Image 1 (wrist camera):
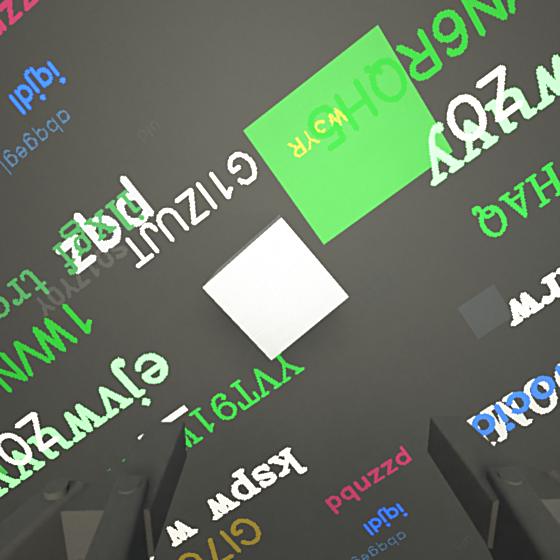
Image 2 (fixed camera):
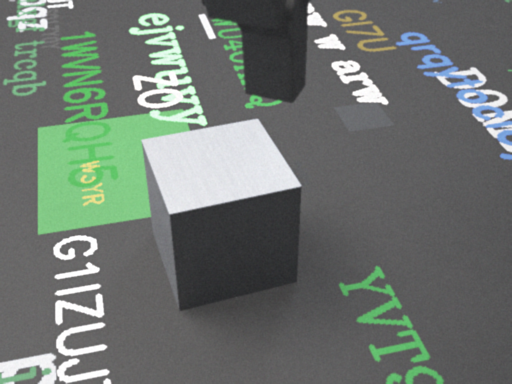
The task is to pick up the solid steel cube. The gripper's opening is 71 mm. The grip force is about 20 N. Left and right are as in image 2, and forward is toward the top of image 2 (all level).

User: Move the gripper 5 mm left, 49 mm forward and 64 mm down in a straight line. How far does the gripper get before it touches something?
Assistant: About 64 mm
